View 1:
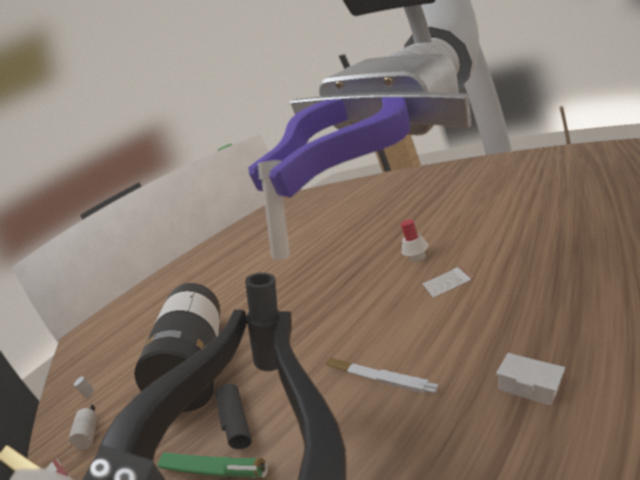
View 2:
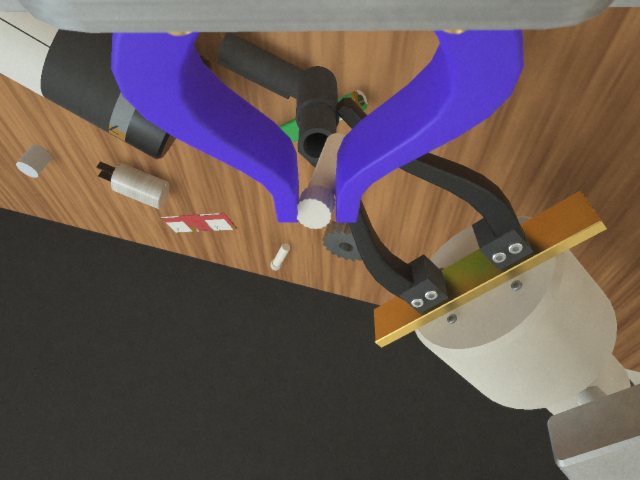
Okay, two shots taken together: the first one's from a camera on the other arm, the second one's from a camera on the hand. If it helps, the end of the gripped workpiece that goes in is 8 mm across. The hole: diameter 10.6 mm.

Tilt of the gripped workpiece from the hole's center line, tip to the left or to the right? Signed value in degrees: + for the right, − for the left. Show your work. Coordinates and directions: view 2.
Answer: Tip at [338, 142]
30 mm back along its center line: [321, 190]
If it were straight, that would be at [341, 196]
The difference has a component of 20.2 px to the left
At about 3.44 px/mm, that's 20.2 / 3.44 = 5.9 mm
Its tail end leans asin(5.9 / 30) = 11° that way, so its tip points to the right
Answer: 11
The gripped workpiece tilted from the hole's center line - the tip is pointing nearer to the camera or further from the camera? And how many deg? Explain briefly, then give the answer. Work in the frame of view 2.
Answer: Tip at [338, 142]
30 mm back along its center line: [321, 190]
If it were straight, that would be at [341, 196]
The difference has a component of 5.0 px nearer to the camera
At about 2.79 px/mm, that's 5.0 / 2.79 = 1.8 mm
Its tail end leans asin(1.8 / 30) = 3° that way, so its tip points further from the camera
Answer: Further, 3 deg
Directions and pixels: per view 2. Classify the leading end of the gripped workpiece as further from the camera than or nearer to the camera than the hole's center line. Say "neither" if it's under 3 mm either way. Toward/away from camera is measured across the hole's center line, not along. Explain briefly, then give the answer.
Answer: View 2: tip at [338, 142], hole at [317, 145]
View 1: tip at [281, 257], hole at [260, 279]
Let g be the gap along the axis, d the offset away from view 2's camera, and s the offset to the right in view 2
s ≈ 7.2 mm
In view 2 it looks -0.9 mm out along the axis: 0.51 g + 0.86 d - 0.03 s = -0.9
In view 1 it looks 8.8 mm out along the axis: 0.88 g - 0.28 d - 0.38 s = 8.8
Solving: g = 10.8 mm, d = -7.2 mm
Answer: Nearer
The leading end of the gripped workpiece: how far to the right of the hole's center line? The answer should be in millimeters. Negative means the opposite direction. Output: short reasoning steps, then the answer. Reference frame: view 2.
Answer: Tip at [338, 142], hole at [317, 145]
Gap along the axis ≈ 10.8 mm
Pushed straight in, it lands at [337, 127]
Its miss has a component of 20.1 px to the right
Scale that way ≈ 2.8 px/mm
Offset = 20.1 / 2.8 = 7.2 mm
Answer: 7.2
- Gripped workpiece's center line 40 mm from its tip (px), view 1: [270, 166]
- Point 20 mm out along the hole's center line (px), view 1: [256, 238]
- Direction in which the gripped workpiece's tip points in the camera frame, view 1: [0.10, 0.98, 0.19]
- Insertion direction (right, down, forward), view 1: [-0.01, 0.93, 0.36]
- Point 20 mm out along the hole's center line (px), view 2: [317, 176]
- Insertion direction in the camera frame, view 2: [0.00, -0.66, 0.75]
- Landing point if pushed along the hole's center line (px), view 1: [282, 279]
